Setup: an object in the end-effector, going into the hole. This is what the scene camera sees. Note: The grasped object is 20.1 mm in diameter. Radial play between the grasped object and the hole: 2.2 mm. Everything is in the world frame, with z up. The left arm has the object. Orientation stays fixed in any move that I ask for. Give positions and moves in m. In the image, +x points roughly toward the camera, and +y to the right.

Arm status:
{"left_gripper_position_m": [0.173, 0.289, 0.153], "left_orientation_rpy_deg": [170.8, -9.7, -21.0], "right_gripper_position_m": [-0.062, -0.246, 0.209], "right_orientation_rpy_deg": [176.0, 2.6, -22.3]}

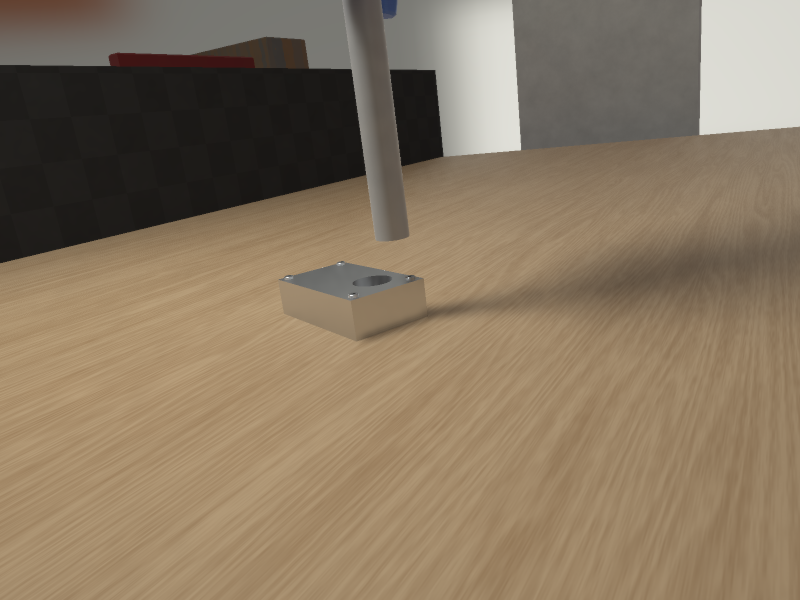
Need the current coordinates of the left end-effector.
[0.173, 0.289, 0.153]

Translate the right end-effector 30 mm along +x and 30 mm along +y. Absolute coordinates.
[-0.032, -0.216, 0.209]
